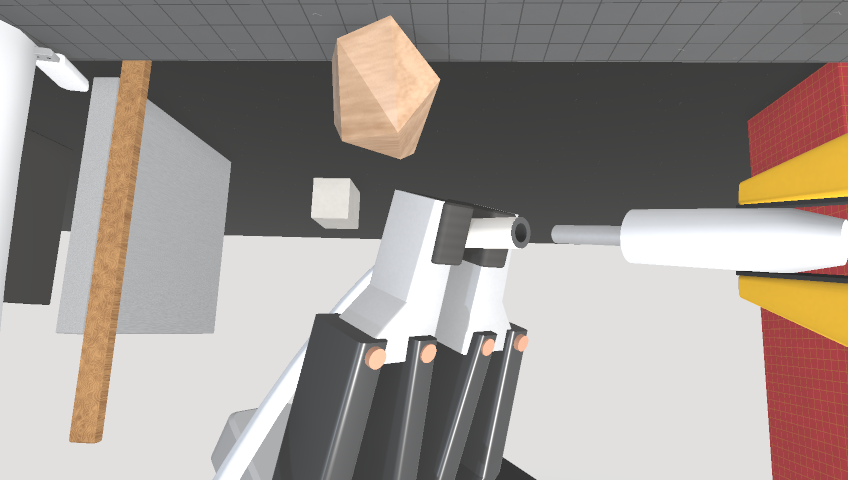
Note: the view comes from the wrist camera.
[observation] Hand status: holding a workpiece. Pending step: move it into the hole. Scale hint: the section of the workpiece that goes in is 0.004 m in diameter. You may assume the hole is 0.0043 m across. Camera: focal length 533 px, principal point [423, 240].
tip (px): [554, 234]
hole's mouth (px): [520, 232]
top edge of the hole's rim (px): [520, 223]
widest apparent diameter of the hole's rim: 19 px
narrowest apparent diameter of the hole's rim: 12 px
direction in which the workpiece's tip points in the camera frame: [-0.67, -0.03, 0.74]
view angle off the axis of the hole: 53 deg
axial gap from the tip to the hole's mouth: 0.0053 m
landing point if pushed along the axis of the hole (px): [534, 234]
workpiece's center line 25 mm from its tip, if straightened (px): [670, 232]

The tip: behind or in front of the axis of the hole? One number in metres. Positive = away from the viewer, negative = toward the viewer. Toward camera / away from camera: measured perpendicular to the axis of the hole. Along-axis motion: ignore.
0.0051

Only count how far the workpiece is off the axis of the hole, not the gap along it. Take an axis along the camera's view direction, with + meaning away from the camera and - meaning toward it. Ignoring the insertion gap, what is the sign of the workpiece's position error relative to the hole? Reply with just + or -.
+

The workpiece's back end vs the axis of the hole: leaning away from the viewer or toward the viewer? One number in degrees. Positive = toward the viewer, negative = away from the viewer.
1

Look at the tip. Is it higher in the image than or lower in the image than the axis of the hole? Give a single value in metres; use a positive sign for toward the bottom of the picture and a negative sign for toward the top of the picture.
0.0004

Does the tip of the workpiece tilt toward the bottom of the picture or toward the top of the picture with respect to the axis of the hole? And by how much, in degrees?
2 deg up

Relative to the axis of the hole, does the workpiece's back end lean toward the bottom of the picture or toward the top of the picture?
down
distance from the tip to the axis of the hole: 0.0052 m
